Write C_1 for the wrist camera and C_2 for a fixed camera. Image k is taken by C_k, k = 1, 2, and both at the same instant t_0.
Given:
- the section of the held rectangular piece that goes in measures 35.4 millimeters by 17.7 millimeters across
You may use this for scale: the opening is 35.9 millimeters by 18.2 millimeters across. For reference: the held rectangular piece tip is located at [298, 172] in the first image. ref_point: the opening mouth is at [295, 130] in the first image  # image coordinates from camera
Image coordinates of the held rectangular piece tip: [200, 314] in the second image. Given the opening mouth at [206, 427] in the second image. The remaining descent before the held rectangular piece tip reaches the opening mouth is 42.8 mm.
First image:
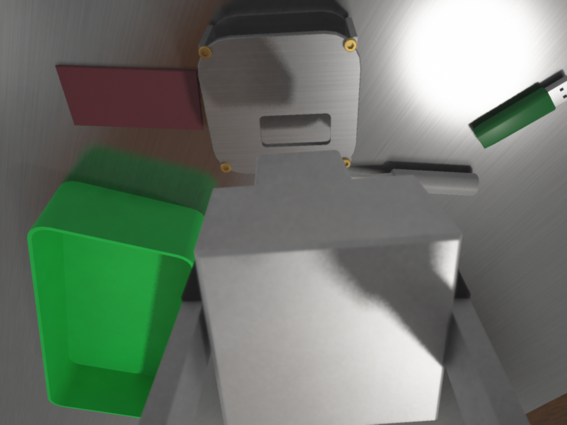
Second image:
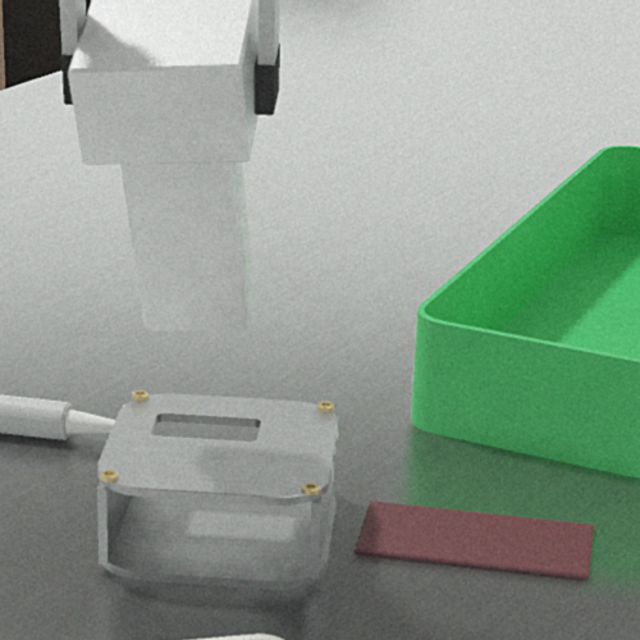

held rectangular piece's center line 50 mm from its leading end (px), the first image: [308, 225]
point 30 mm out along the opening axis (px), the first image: [295, 164]
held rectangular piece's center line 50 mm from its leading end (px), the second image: [184, 184]
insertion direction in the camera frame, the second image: [0.00, 0.89, 0.46]
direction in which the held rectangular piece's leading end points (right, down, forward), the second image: [0.10, 0.74, 0.66]
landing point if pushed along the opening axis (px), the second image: [199, 432]
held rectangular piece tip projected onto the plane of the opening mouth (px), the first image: [298, 122]

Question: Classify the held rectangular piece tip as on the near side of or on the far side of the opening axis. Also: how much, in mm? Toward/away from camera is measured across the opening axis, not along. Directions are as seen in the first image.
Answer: near side, 4.9 mm

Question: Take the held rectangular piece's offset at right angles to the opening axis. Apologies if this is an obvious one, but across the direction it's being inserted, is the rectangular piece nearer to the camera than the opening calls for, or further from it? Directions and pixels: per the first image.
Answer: nearer

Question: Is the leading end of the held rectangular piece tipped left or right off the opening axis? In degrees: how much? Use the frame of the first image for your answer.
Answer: left, 3°

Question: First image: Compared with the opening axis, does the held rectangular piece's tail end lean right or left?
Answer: right

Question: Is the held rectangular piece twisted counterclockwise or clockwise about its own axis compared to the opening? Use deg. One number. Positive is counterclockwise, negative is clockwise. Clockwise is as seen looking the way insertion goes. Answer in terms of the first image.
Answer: 0

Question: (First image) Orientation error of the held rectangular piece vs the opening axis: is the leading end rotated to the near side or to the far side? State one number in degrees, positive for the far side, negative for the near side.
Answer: 16

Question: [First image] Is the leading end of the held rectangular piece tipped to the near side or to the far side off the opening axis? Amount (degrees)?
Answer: far side, 16°

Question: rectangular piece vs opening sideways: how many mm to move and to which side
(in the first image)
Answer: 1.5 mm, left

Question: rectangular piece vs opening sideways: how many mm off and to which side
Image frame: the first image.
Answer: 1.5 mm, right
